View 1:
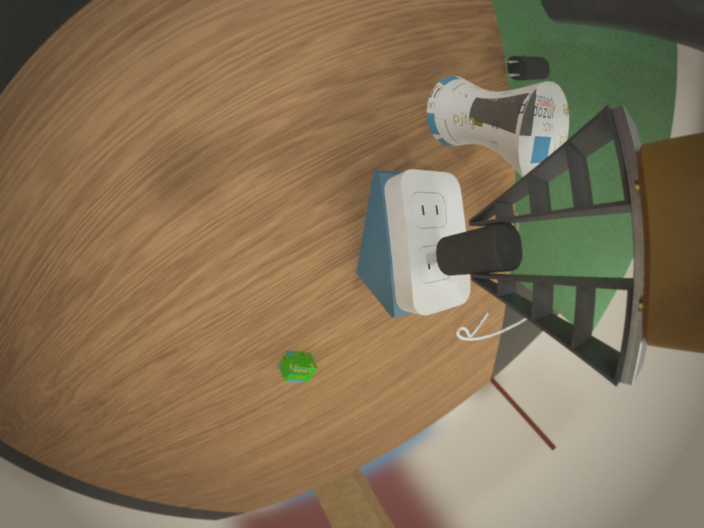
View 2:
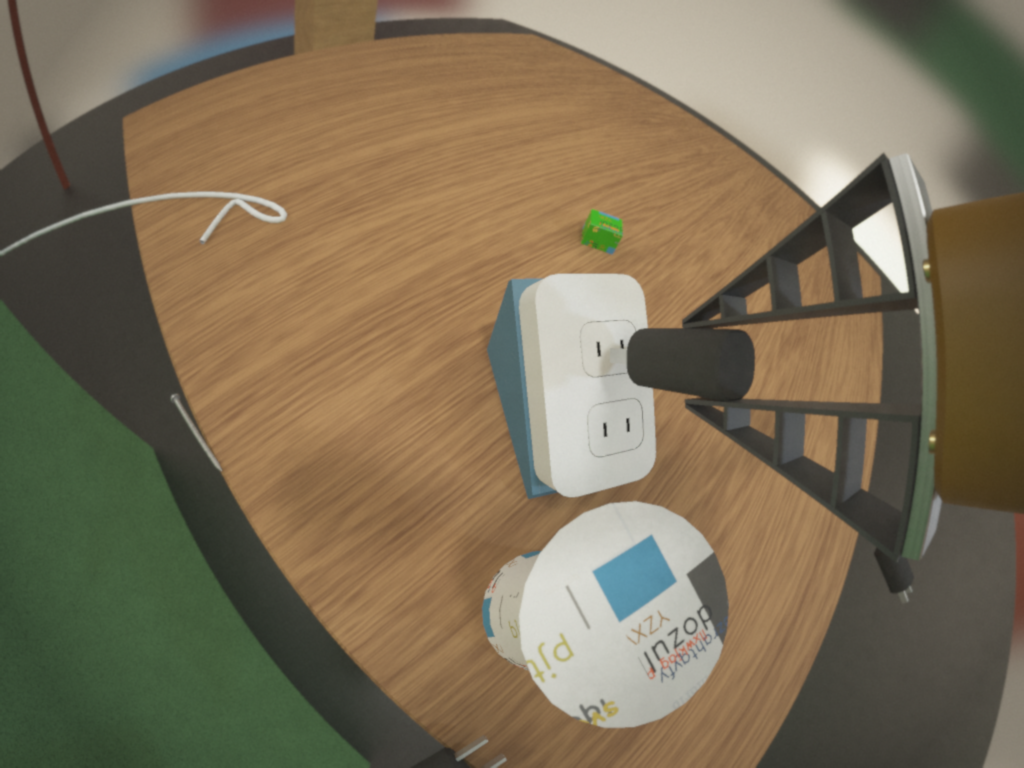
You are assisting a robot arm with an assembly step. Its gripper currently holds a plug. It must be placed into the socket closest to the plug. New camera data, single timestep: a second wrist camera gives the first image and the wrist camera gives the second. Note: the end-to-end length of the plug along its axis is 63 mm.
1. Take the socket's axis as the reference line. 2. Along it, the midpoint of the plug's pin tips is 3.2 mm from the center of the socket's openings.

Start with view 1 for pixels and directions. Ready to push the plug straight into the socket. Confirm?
Not yet. Swing the plug's back end 4 degrees toward the bottom of the picture and 5 degrees away from the viewer, pivoting on its leading end. Roll it 4 degrees anticlockwise, as seen from its back end. Shift the plug 3.2 mm toward the bottom of the picture and 4.0 mm away from the viewer. Then slide it straight in.

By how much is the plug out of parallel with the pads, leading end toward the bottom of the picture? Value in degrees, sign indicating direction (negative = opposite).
5

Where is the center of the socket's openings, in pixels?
x=435, y=263

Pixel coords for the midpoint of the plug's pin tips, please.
x=434, y=258

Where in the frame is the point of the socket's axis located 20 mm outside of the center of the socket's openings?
x=457, y=263

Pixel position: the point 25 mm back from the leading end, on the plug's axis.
x=459, y=254

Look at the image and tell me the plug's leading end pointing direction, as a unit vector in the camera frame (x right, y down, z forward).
[-0.35, 0.10, 0.93]

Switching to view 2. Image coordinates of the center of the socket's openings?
x=610, y=347

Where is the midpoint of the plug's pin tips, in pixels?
x=621, y=355

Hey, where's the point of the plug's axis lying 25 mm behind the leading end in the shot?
x=661, y=358

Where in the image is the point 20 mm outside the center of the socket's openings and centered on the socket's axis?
x=636, y=346

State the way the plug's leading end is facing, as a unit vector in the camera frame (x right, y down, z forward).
[-0.41, -0.09, 0.91]

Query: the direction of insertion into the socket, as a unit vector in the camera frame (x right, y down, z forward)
[-0.33, -0.01, 0.94]

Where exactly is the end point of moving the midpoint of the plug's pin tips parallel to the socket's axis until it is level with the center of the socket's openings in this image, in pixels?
x=618, y=355

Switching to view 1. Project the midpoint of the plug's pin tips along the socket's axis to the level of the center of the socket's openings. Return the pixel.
x=431, y=258

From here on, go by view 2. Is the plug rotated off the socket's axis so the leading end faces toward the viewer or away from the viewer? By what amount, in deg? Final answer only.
5 degrees toward
